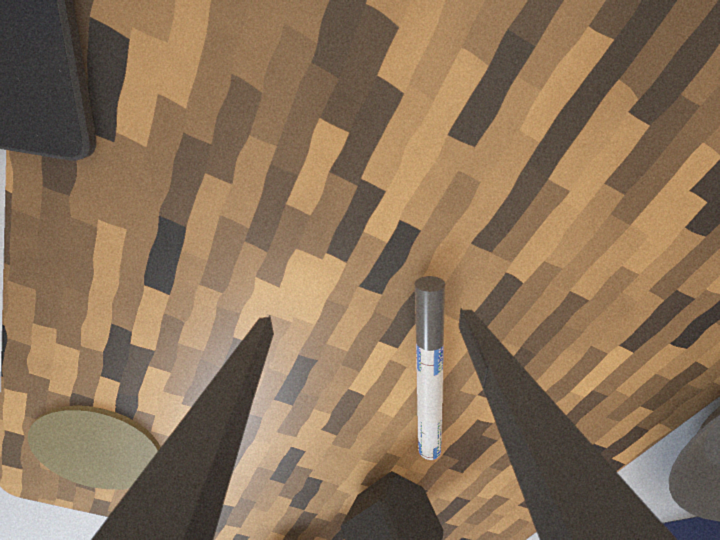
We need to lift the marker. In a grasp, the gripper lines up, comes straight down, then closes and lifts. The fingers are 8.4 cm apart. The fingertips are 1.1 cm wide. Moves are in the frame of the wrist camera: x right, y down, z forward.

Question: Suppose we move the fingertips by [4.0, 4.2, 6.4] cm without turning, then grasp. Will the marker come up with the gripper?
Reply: Yes
